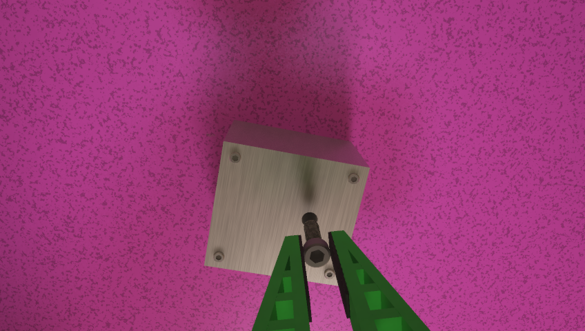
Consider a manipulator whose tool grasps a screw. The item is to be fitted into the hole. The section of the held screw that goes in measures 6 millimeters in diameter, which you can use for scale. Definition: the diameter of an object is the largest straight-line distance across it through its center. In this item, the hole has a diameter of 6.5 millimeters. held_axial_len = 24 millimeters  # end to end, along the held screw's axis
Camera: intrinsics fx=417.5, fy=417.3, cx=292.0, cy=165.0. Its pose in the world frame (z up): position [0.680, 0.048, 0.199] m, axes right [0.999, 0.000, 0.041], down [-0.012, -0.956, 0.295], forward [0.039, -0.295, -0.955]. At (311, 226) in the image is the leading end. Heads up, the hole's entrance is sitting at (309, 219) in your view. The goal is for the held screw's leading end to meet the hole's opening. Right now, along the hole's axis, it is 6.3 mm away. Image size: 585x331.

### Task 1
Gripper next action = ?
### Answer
It's lined up and straight, so guide it straight in.

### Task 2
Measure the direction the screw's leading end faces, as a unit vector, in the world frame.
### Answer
[0.00, 0.00, -1.00]

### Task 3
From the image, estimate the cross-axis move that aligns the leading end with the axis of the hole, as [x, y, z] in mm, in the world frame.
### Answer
[-0.1, 0.0, 0.0]

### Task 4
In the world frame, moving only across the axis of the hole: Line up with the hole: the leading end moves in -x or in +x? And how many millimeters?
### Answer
-x, 0.1 mm
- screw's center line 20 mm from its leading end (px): (316, 251)
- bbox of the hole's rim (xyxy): [301, 212, 317, 226]
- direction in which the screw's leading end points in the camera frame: [-0.04, -0.29, 0.95]
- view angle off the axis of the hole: 25 degrees
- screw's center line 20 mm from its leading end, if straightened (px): (315, 251)
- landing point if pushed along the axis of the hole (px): (309, 219)
